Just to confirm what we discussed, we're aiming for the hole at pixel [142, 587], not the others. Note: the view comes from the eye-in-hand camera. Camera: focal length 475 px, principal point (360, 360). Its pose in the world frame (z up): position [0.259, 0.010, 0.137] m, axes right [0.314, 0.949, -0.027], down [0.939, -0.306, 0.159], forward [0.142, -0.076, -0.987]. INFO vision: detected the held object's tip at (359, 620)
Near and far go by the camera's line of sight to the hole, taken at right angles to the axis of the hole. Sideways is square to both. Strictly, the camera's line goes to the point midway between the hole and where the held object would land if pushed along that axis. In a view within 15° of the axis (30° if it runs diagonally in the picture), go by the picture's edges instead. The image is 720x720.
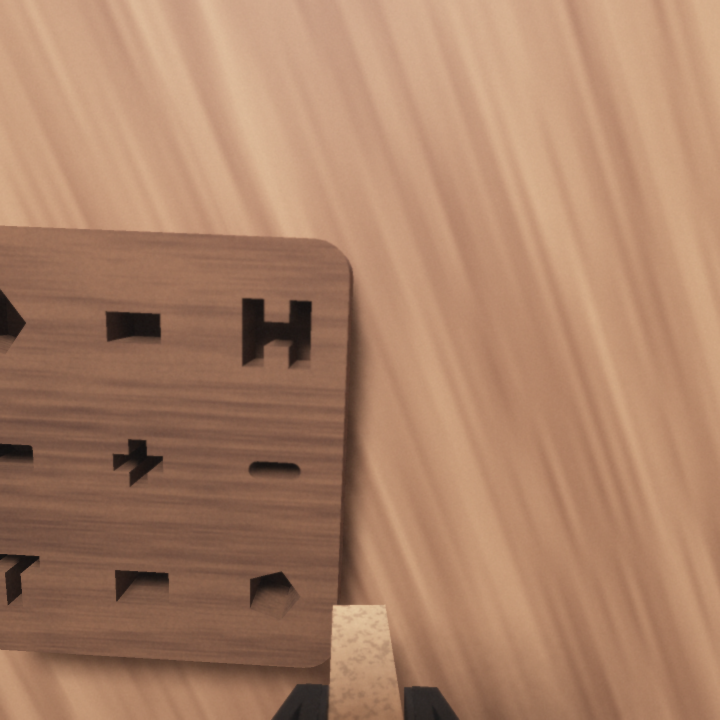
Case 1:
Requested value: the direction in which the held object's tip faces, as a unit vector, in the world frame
[0.09, -0.10, -0.99]
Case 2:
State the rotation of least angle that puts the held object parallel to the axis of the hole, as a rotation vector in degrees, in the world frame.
[5, 5, 0]
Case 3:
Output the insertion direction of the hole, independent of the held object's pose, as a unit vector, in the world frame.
[0.00, 0.00, -1.00]
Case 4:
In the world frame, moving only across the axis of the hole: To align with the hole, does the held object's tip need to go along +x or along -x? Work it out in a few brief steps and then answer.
Move right ≈ -41.0 mm, along [0.64, 0.77, 0.00]
Move to the far side ≈ 15.5 mm, along [0.77, -0.64, 0.00]
x: -41.0 × 0.64 + 15.5 × 0.77 = -14.3 mm
Final answer: -x
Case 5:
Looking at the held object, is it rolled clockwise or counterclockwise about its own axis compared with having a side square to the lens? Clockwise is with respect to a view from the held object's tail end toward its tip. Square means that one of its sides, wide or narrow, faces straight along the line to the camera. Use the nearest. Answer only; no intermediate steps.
Clockwise
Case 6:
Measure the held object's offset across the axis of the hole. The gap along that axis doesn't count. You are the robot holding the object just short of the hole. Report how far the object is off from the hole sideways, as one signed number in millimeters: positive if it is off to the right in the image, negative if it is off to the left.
+41.0 mm
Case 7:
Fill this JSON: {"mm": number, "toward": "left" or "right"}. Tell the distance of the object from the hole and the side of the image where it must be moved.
{"mm": 41.0, "toward": "left"}
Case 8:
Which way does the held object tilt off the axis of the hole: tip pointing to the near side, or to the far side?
Far side
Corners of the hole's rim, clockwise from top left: (114, 569), (168, 572), (169, 605), (116, 602)
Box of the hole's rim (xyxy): [114, 569, 169, 605]
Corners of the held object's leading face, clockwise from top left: (332, 604), (385, 604), (384, 635), (332, 636)
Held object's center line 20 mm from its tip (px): (363, 703)
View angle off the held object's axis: 31°
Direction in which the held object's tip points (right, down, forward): [-0.03, -0.04, 1.00]
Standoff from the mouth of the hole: 7.2 mm
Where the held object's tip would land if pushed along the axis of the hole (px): (360, 595)
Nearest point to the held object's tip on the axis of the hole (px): (123, 612)
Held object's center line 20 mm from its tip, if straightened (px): (354, 718)
